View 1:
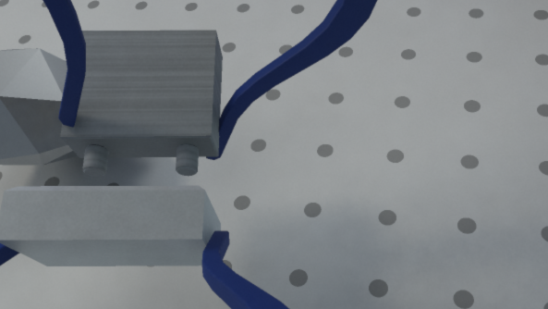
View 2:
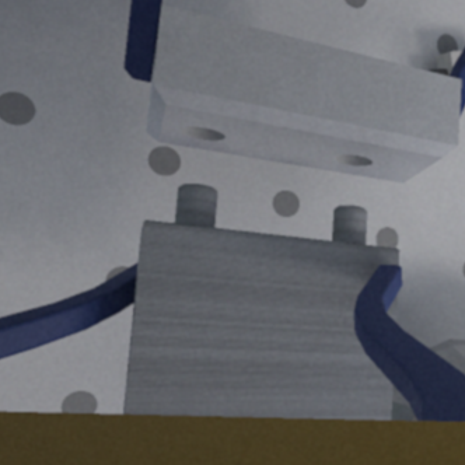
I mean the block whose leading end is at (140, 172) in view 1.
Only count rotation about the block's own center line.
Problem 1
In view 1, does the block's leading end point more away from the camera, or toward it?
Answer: toward

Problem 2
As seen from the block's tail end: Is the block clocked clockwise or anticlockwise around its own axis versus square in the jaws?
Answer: clockwise

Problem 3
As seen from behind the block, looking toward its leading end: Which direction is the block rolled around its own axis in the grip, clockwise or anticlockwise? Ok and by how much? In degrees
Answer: clockwise, 30.4°
